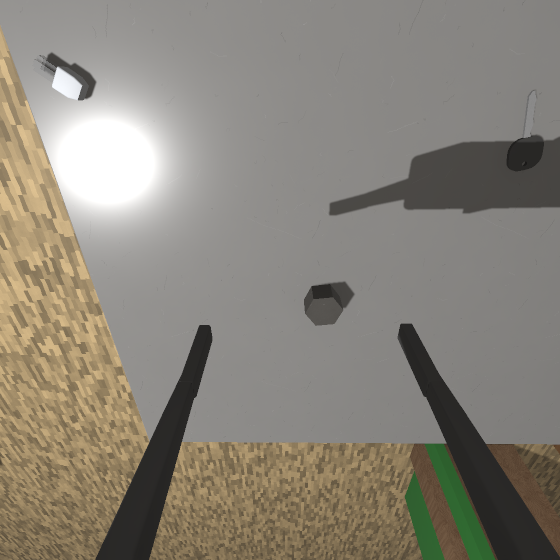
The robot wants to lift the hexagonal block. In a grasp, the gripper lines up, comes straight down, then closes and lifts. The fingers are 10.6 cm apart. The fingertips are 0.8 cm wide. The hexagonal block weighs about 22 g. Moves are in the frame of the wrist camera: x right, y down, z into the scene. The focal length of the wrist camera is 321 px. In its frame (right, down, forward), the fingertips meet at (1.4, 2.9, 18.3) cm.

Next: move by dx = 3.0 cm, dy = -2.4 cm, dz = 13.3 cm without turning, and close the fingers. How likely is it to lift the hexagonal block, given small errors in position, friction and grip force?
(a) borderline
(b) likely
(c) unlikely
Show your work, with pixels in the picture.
Open fingertips: (270, 285) and (378, 284)
Their height above the table: 1.7 cm
Way in: clear.
Between the pads: nothing. They close 0.5 cm to the side of it.
Answer: c

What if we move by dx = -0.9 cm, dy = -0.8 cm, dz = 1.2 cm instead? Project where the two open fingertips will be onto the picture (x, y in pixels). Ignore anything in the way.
(201, 315) and (376, 314)

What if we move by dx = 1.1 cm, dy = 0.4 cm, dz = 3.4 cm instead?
(238, 330) and (395, 328)

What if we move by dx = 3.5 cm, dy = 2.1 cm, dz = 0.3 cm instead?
(272, 367) and (457, 366)

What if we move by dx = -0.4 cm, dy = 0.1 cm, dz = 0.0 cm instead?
(204, 334) and (391, 333)
